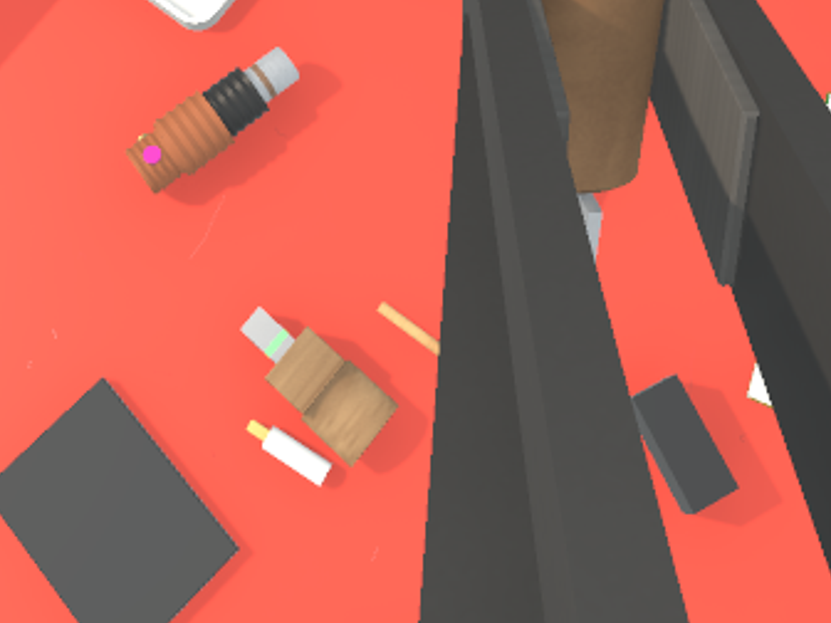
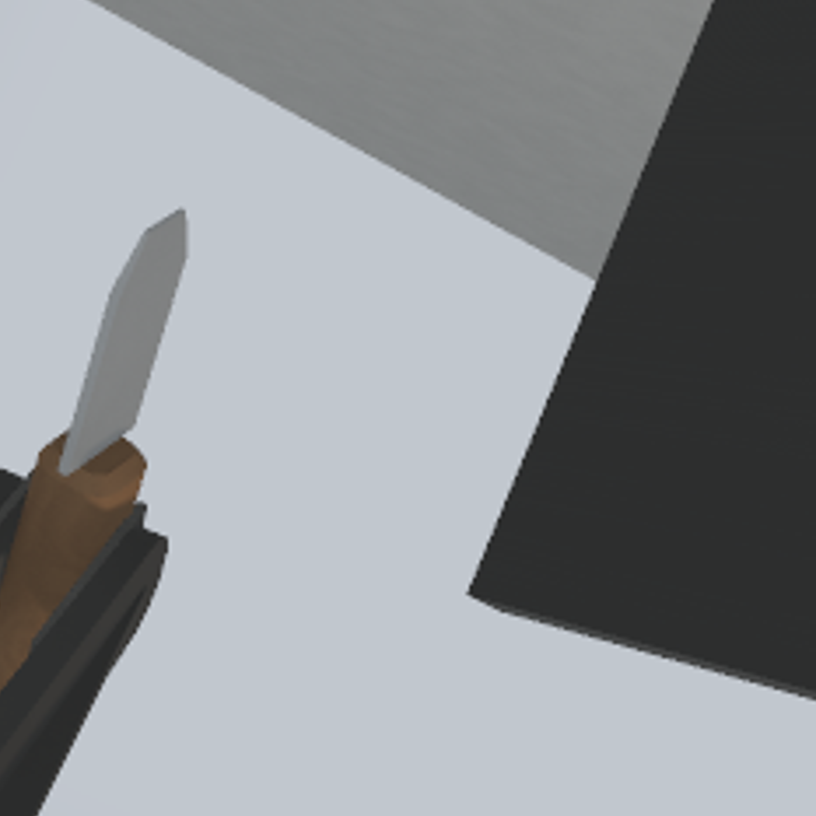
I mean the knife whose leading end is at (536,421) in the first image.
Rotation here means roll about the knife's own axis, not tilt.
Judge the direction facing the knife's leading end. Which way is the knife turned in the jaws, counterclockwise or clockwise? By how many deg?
clockwise, 11°
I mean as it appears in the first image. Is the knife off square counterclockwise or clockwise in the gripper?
counterclockwise
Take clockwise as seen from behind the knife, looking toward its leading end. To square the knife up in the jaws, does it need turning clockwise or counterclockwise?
clockwise
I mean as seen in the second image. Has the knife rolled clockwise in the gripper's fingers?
yes
